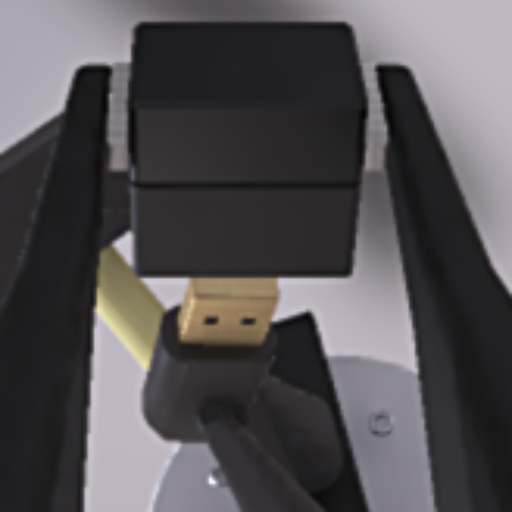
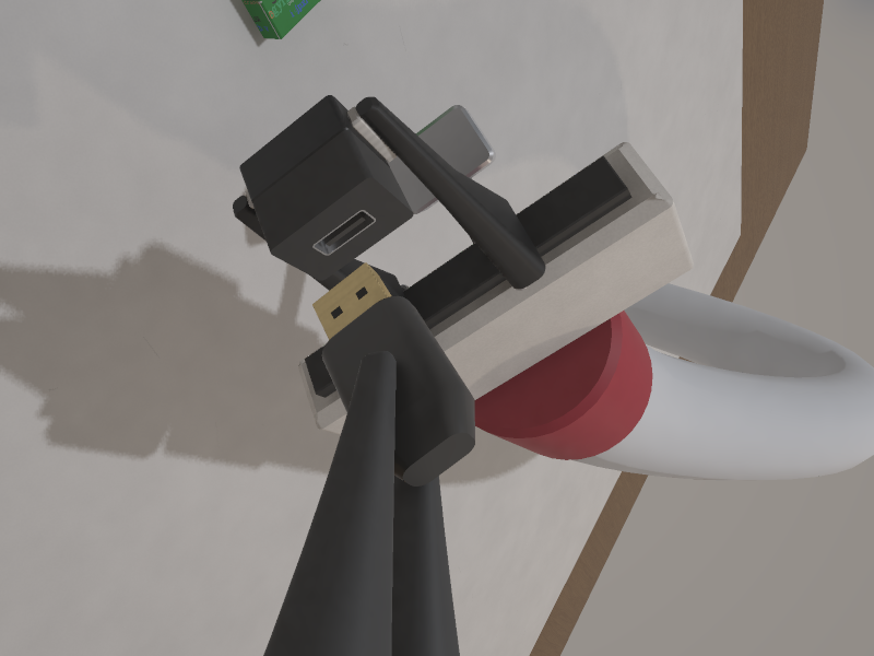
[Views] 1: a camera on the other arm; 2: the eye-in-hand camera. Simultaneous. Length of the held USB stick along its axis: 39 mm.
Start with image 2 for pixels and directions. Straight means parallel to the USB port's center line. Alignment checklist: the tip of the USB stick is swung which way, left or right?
left
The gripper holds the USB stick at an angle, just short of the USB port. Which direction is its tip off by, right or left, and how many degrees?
Left, 4 degrees
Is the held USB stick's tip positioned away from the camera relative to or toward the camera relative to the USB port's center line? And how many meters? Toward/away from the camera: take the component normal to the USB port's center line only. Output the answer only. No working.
Toward, 0.0098 m
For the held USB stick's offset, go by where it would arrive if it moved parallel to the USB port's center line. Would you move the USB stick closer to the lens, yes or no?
No
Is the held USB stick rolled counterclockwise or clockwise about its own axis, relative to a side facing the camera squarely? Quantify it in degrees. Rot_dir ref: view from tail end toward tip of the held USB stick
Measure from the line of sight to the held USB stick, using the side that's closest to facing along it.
Counterclockwise, 13 degrees
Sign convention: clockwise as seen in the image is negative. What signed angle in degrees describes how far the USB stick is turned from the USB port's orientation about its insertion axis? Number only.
-6
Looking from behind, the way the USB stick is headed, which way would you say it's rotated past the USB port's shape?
Clockwise.
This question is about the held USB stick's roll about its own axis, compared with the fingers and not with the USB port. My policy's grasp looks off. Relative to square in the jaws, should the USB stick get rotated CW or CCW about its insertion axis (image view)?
CW
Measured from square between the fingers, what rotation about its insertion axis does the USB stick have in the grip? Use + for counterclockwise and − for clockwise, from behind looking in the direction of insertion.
5°
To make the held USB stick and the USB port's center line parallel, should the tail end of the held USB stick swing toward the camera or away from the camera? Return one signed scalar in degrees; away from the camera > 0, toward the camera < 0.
15
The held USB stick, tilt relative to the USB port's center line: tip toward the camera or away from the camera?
Away
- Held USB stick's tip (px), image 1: (236, 283)
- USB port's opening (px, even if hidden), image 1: (241, 228)
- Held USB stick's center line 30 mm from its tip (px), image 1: (198, 396)
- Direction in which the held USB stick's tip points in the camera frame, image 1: [0.17, -0.68, -0.71]
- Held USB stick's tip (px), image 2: (345, 289)
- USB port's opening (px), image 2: (344, 233)
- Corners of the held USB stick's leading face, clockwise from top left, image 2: (311, 303), (365, 261), (379, 275), (326, 316)
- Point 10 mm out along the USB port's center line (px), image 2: (361, 271)
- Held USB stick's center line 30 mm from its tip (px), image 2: (414, 413)
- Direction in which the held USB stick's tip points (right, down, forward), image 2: [-0.42, -0.64, 0.65]
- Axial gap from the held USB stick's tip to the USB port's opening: 0.0185 m
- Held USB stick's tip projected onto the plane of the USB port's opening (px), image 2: (312, 211)
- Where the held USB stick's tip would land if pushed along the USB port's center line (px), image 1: (238, 175)
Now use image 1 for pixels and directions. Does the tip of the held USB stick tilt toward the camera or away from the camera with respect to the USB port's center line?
Toward
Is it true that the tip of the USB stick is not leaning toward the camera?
No
